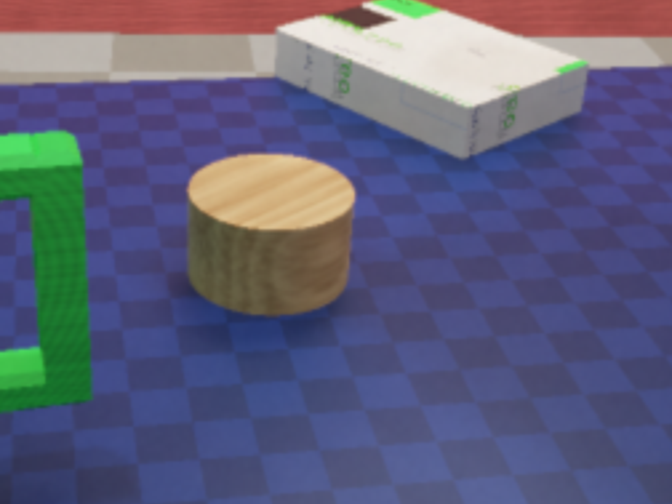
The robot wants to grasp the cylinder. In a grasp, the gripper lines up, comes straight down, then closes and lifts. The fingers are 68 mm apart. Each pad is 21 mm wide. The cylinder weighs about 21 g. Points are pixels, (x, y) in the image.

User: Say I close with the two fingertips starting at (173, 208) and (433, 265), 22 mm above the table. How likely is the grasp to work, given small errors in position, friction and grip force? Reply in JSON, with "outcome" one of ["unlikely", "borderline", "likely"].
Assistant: {"outcome": "borderline"}
